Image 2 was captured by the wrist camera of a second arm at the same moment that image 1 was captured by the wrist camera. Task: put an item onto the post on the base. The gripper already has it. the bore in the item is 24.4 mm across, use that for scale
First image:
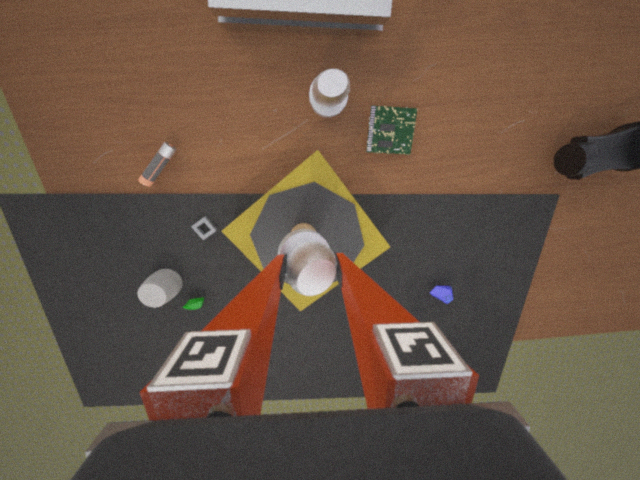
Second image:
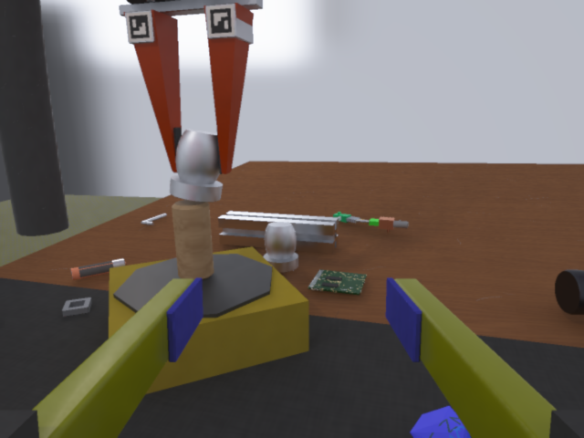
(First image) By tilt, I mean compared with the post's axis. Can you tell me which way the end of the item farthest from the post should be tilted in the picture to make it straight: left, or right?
Left
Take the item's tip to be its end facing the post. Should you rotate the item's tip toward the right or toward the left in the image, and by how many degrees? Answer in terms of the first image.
Toward the right, 10.5°
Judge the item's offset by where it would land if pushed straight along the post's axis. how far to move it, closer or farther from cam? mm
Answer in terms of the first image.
farther, 5.6 mm
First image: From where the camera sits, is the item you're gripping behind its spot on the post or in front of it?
In front
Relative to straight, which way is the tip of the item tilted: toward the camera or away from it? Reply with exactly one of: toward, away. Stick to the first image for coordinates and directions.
away
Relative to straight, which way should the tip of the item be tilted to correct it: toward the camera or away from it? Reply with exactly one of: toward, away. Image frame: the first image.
toward
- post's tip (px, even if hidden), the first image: (302, 258)
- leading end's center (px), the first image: (303, 252)
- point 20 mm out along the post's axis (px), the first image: (301, 271)
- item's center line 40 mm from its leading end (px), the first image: (316, 276)
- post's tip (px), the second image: (190, 202)
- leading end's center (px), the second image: (195, 195)
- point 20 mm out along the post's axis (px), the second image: (187, 171)
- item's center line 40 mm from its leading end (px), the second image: (203, 133)
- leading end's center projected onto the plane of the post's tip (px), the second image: (195, 200)
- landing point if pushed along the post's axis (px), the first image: (303, 250)
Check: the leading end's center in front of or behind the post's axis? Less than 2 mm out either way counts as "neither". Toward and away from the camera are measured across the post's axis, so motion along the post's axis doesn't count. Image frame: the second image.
behind
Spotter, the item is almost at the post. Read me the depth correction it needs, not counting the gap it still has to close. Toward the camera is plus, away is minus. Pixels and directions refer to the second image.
+4.5 mm
